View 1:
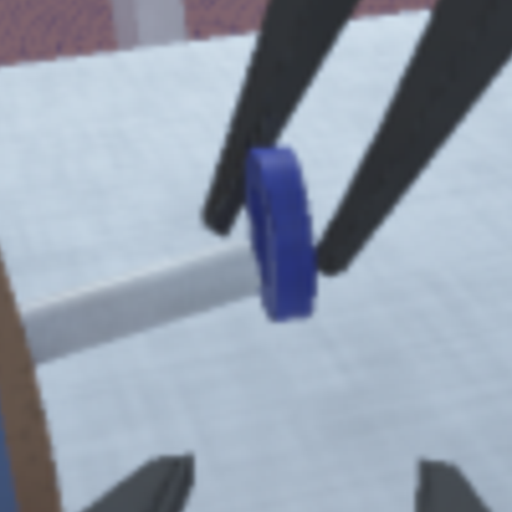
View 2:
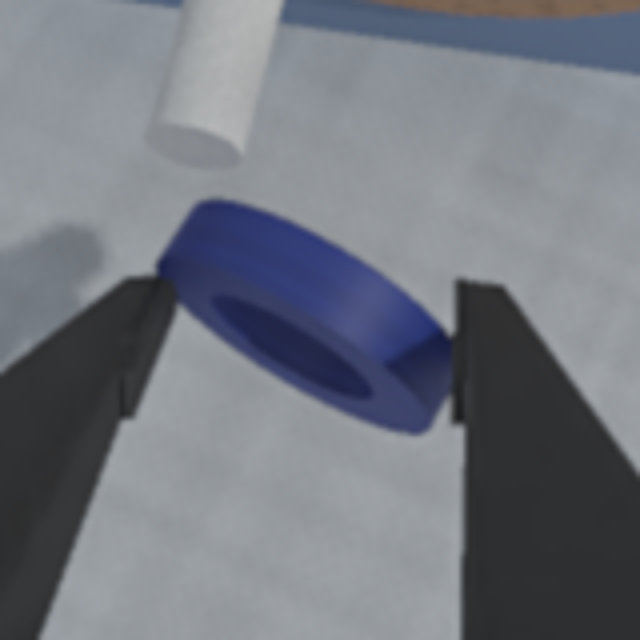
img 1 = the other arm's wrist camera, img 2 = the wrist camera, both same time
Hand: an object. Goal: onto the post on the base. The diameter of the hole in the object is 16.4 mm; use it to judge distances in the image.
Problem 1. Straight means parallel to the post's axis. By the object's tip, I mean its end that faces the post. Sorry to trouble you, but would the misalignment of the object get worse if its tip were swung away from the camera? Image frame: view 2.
No
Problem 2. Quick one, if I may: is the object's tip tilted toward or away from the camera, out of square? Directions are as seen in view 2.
Toward
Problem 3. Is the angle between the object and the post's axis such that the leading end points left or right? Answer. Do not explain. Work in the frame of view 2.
Right
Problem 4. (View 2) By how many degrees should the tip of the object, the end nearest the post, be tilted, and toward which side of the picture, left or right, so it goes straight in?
18° to the left
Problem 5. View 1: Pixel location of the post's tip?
(245, 267)
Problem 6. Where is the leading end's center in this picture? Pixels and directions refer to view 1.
(260, 236)
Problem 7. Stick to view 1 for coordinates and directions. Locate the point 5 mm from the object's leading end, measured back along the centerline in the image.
(291, 232)
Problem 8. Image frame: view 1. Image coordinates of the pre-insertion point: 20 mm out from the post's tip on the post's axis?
(360, 232)
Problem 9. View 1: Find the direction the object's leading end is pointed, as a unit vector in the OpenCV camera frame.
[-0.96, 0.11, -0.27]
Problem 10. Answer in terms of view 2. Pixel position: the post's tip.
(193, 147)
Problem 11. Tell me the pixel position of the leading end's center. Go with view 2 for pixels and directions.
(327, 288)
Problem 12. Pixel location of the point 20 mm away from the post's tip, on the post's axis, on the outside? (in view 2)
(134, 359)
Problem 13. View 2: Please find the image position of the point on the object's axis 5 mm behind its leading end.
(298, 337)
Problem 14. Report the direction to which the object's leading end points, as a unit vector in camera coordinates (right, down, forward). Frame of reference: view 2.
[0.47, -0.77, 0.43]
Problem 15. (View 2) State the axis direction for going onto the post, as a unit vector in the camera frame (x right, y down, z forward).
[0.16, -0.84, 0.51]
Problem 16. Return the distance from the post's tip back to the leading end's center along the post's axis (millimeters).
10 mm
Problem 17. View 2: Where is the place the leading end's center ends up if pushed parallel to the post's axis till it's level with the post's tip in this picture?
(351, 183)
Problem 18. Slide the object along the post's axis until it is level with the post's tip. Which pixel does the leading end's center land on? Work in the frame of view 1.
(202, 254)
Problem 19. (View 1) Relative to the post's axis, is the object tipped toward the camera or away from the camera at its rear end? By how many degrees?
Toward, 17°
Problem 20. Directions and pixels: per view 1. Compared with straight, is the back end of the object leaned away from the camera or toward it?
Toward the camera
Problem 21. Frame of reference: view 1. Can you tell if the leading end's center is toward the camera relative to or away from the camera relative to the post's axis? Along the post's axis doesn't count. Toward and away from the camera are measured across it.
Away
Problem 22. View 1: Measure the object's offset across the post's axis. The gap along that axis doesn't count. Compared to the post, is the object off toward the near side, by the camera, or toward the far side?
Toward the far side, 14 mm.
